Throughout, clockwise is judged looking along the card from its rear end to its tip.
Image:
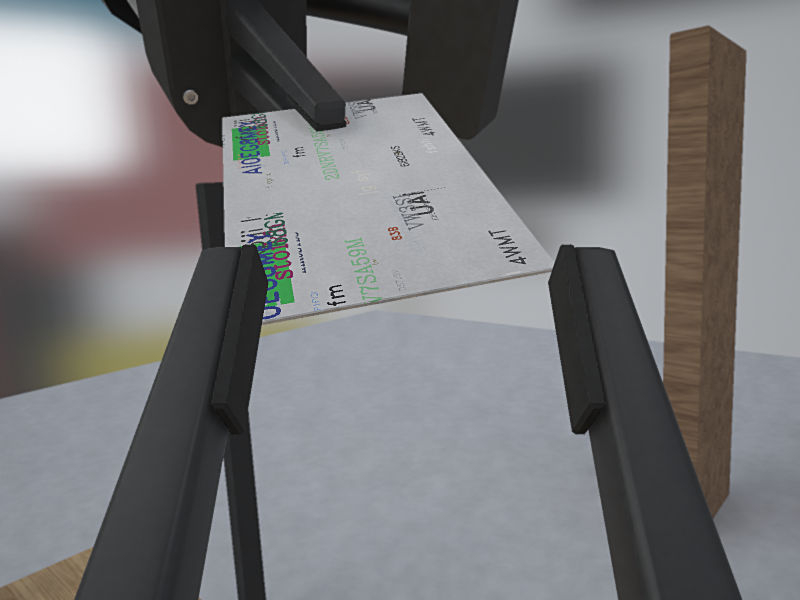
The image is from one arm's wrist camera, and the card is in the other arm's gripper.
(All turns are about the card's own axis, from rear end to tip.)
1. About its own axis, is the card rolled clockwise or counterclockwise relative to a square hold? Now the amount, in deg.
clockwise, 7°
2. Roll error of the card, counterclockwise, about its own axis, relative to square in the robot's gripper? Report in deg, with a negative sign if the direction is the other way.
-7
